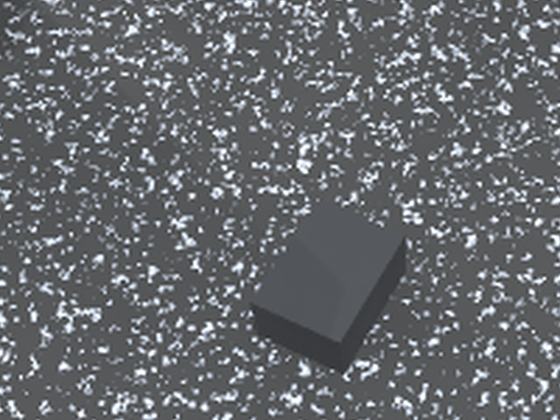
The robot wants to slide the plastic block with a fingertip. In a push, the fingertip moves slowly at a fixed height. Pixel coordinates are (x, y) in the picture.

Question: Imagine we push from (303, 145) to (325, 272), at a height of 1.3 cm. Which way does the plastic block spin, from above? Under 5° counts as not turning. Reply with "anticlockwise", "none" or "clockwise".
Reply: none
